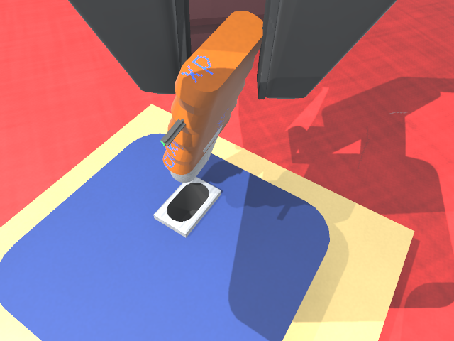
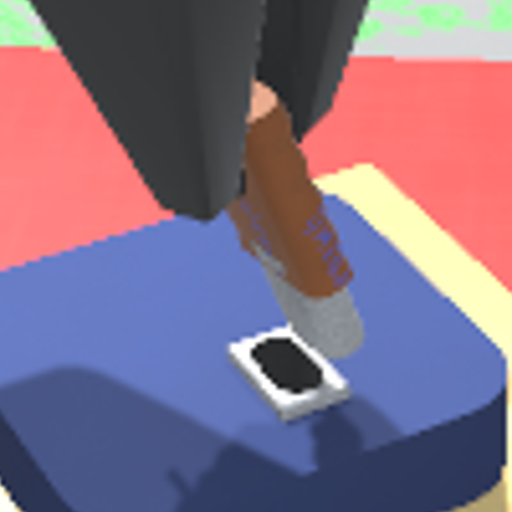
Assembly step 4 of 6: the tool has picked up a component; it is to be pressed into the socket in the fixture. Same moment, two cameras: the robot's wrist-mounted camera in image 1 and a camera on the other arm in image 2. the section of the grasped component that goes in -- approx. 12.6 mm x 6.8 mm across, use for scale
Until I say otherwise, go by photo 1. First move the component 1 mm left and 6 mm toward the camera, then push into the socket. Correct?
No. Swing the component's top 10° left and 15° away from the camera, pivoting on its tip. Roll it 4° clockwise, as seen from its top. Then make that move, and guide it straight in.

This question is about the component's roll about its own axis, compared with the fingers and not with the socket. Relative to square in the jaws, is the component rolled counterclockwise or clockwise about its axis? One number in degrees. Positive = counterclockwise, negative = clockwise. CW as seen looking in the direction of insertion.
-29

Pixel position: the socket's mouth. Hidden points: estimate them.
(188, 201)

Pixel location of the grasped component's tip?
(190, 162)

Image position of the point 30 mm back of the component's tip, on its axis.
(213, 87)

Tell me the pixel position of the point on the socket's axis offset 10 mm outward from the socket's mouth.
(186, 176)

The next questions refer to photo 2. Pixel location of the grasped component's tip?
(328, 333)

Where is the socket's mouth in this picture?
(287, 364)

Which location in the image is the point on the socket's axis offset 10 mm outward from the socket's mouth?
(284, 302)

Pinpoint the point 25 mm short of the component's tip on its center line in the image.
(263, 183)

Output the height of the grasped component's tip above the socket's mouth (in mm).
8 mm

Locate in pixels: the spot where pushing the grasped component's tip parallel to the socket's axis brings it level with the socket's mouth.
(329, 379)

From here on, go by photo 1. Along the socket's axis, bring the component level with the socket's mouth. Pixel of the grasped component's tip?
(191, 181)

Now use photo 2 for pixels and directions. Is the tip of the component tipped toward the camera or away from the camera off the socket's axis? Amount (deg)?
Away, 3°

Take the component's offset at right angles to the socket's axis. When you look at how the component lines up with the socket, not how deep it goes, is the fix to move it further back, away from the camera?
Yes
